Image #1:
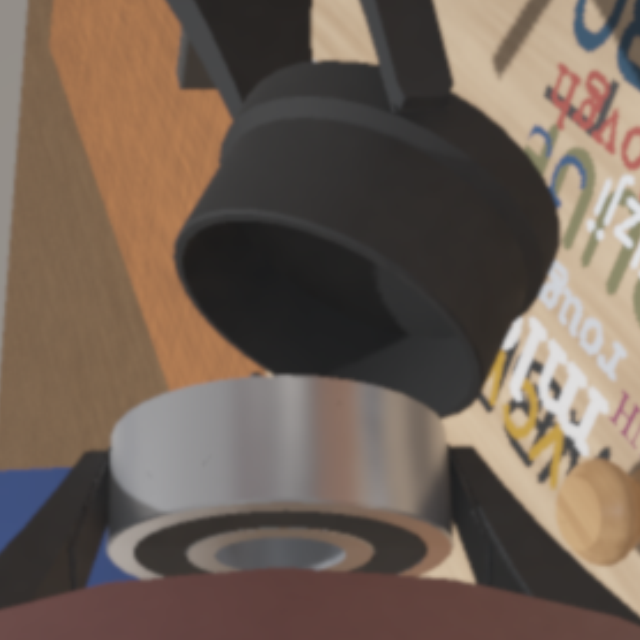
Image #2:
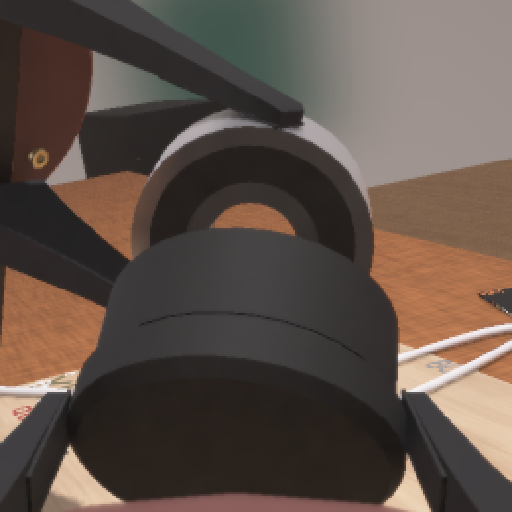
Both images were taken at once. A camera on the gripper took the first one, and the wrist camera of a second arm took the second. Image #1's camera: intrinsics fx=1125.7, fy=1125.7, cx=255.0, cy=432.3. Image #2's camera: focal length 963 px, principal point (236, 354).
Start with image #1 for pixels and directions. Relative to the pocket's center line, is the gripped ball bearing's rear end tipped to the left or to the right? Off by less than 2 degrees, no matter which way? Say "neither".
right
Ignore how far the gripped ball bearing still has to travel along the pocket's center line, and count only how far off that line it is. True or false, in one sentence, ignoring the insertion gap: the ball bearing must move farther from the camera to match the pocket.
True, it must move farther from the camera.
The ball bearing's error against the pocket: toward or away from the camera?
Toward
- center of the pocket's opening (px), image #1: (322, 327)
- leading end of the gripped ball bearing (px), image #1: (278, 445)
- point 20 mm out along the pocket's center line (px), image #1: (250, 460)
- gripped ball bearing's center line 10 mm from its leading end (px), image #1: (279, 527)
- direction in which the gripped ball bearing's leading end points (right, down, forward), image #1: [0.00, -0.93, 0.38]
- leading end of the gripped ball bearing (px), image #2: (251, 247)
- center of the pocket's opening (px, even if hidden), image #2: (252, 326)
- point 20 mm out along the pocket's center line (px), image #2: (267, 228)
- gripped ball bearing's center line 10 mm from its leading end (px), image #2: (255, 226)
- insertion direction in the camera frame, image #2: [-0.13, 0.80, -0.58]
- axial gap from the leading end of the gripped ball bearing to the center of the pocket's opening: 17.6 mm
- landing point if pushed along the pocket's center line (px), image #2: (237, 334)
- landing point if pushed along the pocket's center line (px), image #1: (340, 327)
